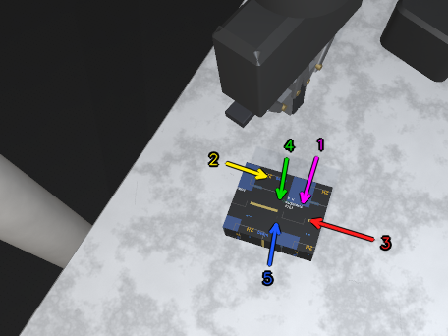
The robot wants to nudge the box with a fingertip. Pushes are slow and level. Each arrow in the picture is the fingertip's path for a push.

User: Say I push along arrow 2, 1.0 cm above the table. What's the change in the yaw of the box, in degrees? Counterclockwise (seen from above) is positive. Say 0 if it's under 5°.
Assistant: -19
